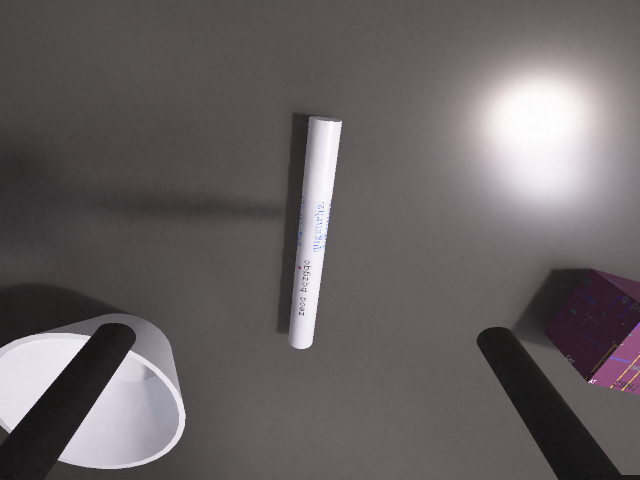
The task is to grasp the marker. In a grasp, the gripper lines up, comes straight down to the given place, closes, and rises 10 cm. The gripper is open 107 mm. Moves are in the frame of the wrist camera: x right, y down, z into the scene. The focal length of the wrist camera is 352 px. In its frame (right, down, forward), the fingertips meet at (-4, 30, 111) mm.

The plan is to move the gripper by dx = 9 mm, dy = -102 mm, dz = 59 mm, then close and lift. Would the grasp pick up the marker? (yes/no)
no
